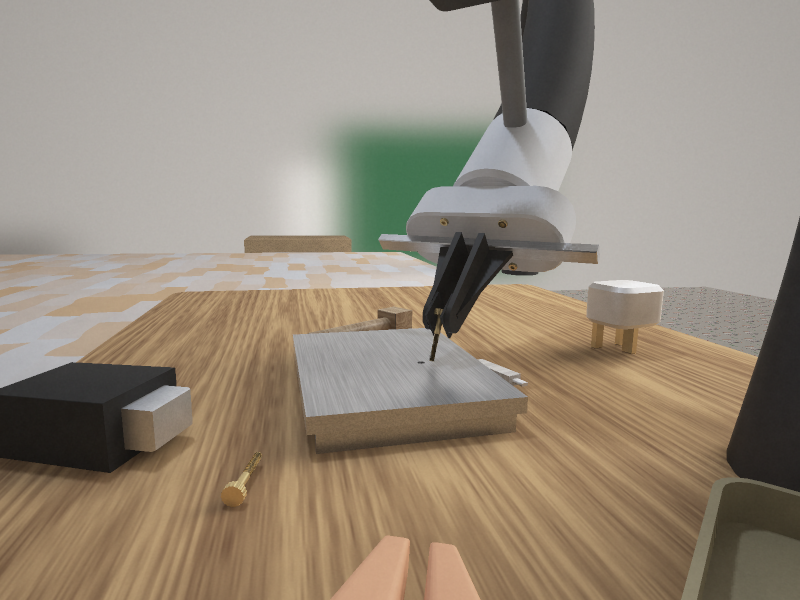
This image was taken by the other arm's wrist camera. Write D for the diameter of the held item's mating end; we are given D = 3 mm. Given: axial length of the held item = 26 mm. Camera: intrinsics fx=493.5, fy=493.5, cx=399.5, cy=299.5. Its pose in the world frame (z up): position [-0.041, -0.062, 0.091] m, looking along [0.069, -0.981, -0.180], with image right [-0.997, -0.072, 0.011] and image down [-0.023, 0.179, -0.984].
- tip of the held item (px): (431,361)
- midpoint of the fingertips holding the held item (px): (437,327)
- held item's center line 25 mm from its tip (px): (441,311)
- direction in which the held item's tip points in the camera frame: [-0.21, 0.97, -0.14]
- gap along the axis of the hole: 2.1 mm
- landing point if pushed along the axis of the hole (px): (431,365)
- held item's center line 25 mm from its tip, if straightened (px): (432,311)
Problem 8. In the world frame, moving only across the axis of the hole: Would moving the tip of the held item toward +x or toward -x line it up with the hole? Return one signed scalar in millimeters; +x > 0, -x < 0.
5.2
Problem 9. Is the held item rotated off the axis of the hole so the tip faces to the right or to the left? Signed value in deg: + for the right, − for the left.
-10
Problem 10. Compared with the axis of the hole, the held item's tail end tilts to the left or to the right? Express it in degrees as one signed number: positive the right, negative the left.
10
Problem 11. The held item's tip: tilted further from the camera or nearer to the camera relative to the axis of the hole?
nearer
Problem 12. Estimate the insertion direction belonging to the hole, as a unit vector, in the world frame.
[0.00, 0.00, -1.00]
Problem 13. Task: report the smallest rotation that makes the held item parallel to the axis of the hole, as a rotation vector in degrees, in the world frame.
[-19, 10, 0]
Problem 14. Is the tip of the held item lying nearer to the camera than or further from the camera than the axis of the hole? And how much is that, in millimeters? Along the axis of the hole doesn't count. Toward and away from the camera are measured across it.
nearer, 3.9 mm
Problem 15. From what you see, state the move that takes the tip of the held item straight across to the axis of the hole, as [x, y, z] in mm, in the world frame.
[5.2, -3.8, 0.0]
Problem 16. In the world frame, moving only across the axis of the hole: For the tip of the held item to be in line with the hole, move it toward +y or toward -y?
-y
